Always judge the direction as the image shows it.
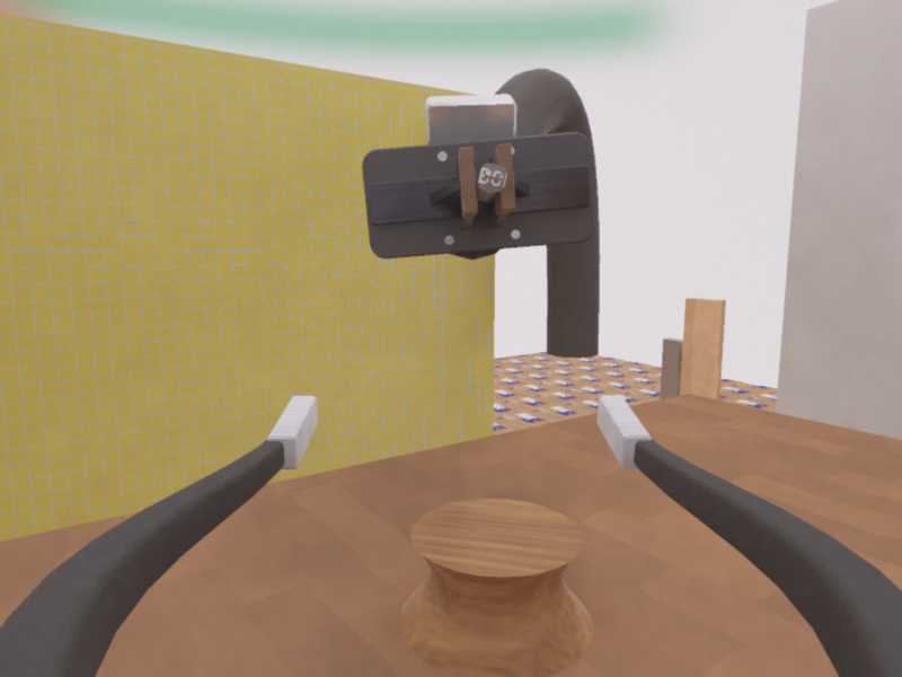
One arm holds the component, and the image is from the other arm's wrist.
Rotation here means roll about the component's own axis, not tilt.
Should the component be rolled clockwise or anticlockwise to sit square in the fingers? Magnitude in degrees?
17° anticlockwise
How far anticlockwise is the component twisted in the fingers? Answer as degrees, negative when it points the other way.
-17
